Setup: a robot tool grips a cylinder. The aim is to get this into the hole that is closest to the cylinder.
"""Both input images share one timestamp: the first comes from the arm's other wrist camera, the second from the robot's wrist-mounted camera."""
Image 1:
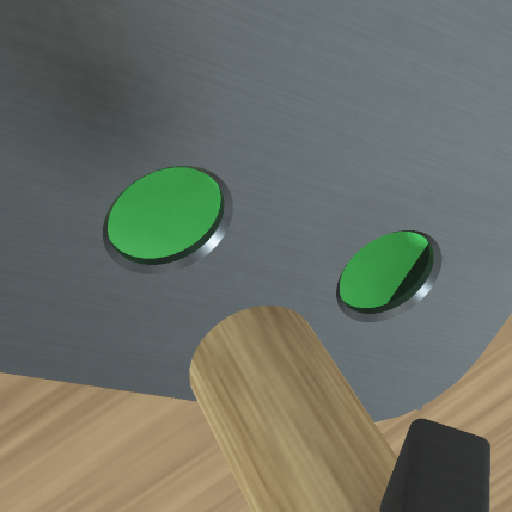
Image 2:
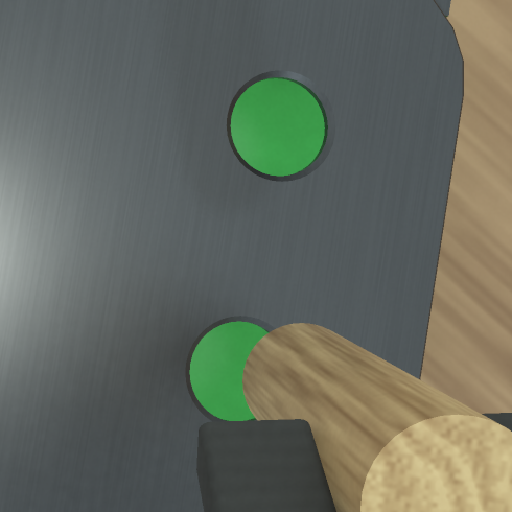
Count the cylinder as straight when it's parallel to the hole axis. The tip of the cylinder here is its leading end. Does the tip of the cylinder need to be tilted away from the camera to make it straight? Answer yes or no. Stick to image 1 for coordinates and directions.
no
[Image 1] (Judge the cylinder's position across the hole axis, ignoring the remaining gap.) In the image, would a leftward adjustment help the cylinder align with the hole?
Yes
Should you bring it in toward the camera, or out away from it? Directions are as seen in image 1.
In toward the camera
